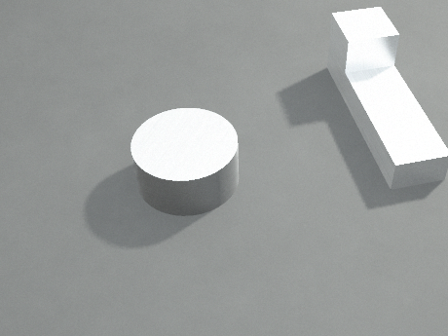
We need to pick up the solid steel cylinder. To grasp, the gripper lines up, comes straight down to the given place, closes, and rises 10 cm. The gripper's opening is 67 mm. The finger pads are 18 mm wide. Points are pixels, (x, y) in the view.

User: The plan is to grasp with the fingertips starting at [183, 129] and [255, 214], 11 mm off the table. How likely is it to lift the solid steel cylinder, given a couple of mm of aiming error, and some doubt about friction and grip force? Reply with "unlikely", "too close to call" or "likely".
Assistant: unlikely
